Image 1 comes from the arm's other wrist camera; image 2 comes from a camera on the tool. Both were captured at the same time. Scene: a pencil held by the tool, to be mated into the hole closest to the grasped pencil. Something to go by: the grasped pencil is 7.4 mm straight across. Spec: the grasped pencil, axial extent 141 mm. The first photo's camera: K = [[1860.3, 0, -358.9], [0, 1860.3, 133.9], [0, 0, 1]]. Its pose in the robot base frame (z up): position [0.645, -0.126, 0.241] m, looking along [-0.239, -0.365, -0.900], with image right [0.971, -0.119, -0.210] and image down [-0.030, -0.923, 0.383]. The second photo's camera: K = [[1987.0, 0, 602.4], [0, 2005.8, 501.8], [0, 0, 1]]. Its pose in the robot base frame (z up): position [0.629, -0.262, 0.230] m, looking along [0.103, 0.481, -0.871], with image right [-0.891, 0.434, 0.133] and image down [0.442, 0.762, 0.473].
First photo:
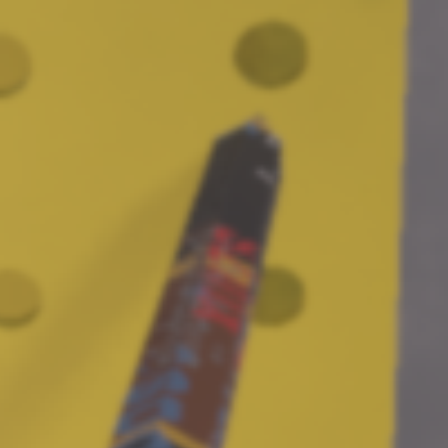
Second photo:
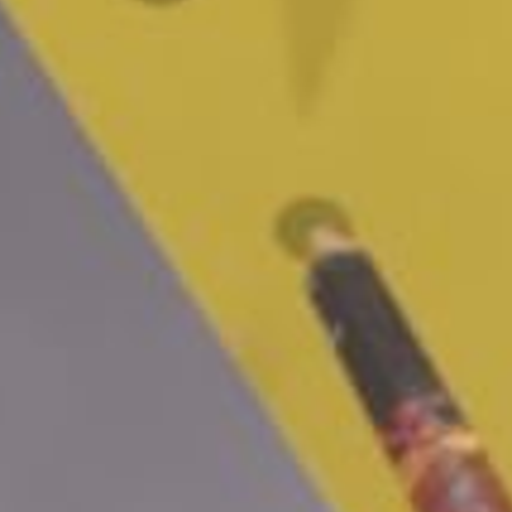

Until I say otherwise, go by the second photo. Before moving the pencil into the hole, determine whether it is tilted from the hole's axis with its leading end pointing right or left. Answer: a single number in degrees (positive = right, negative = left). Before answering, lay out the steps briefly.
Leading end at (312, 225)
50 mm back along its center line: (444, 469)
If it were straight, that would be at (316, 471)
The difference has a component of 128.7 px right
At about 13.76 px/mm, that's 128.7 / 13.76 = 9.4 mm
Its rear end leans asin(9.4 / 50) = 11° that way, so its leading end points left
So: -11

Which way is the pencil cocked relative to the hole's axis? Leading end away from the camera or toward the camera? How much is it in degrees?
1° toward

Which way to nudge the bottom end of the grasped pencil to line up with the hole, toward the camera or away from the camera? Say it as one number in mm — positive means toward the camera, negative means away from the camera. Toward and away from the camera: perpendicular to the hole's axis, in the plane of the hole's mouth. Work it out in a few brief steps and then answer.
The second photo: leading end at (312, 225), hole at (313, 234)
The first photo: leading end at (259, 117), hole at (271, 55)
Let g be the gap along the axis, d the offset away from the second photo's camera, and s the offset to the right in the second photo
s ≈ -0.1 mm
In the second photo it looks -0.8 mm out along the axis: 0.35 g + 0.94 d = -0.8
In the first photo it looks 6.0 mm out along the axis: 0.36 g - 0.68 d - 0.64 s = 6.0
Solving: g = 8.7 mm, d = -4.1 mm
So: -4.1
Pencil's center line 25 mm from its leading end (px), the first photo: (238, 192)
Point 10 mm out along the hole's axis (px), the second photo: (313, 272)
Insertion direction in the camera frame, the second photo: [-0.13, -0.47, 0.87]
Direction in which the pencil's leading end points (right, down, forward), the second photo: [-0.32, -0.47, 0.82]
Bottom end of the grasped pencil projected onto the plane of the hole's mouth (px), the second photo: (311, 193)
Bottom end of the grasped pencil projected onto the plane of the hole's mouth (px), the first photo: (252, 87)

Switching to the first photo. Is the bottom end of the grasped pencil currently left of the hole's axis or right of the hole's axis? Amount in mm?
2.7 mm left

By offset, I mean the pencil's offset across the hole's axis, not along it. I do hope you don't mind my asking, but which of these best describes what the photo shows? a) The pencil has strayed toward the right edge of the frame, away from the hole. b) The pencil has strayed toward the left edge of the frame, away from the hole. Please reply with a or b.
b

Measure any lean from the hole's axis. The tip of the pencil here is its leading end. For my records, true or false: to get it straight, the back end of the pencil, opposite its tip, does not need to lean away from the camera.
False

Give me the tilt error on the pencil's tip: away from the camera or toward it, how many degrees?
Away from the camera, 8°
